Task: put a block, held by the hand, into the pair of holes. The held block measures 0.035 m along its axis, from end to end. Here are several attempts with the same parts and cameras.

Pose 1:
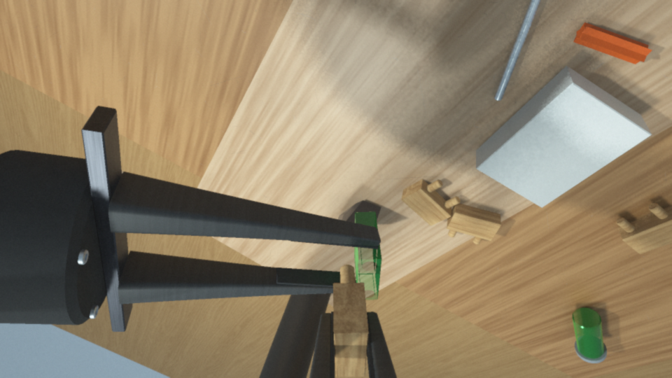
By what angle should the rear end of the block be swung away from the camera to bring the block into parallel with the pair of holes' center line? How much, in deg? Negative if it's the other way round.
0
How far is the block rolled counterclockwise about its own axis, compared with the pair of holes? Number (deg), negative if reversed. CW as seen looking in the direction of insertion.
0
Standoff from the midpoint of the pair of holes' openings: 0.7 mm

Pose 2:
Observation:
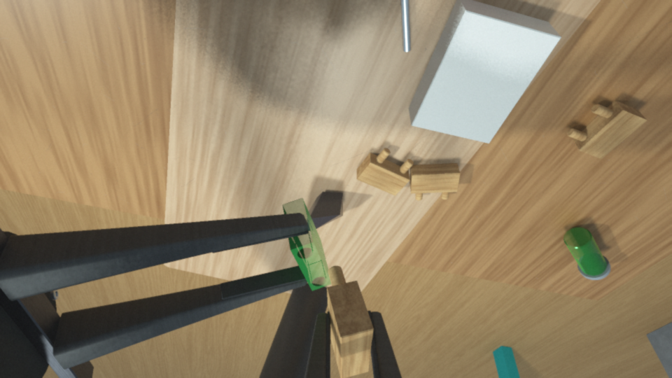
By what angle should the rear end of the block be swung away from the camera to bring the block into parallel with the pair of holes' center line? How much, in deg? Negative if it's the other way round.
-2
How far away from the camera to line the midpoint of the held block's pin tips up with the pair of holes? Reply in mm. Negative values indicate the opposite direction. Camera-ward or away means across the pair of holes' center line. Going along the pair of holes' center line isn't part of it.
-11.1
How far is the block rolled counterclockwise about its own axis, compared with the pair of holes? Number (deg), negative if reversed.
-13
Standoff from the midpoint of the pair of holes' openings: 3.4 mm

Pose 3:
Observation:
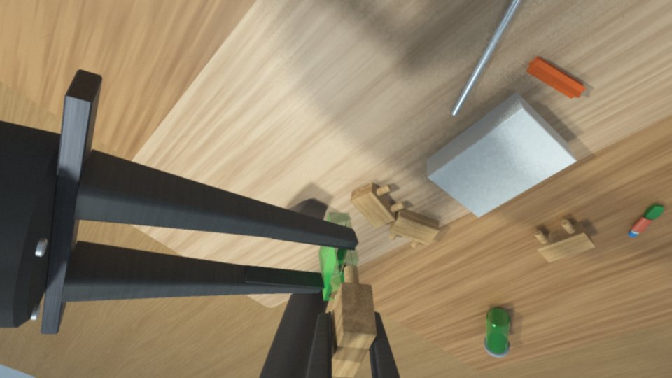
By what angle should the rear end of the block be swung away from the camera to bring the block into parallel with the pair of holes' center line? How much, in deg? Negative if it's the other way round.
2
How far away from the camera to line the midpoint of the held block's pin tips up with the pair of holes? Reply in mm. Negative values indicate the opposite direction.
-0.7
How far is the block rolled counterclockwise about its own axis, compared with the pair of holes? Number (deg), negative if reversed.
0
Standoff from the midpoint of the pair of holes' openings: 0.5 mm

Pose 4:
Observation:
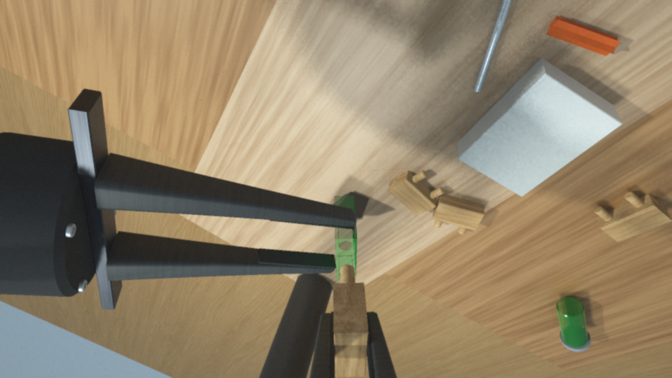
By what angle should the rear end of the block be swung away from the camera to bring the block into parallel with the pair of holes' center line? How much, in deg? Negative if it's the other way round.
0
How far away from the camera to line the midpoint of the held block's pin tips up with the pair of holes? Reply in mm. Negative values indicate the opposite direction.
0.0
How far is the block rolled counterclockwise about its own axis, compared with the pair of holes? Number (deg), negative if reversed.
0
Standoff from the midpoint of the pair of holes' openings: 12.9 mm

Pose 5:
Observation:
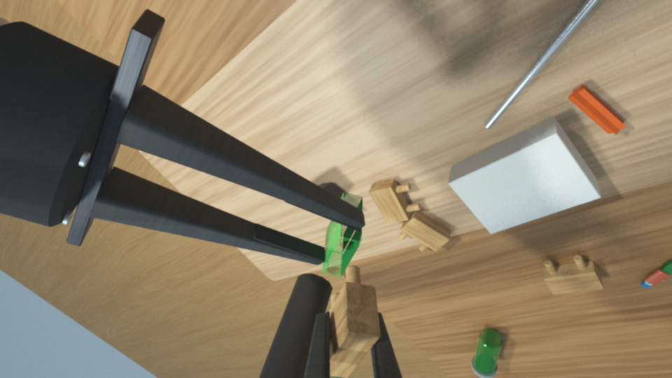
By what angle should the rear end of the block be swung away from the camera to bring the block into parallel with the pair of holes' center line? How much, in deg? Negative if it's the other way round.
2
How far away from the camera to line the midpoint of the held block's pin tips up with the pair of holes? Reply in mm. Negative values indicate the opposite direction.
-1.0
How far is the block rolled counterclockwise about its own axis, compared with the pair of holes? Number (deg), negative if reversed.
0
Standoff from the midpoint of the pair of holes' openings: 12.9 mm
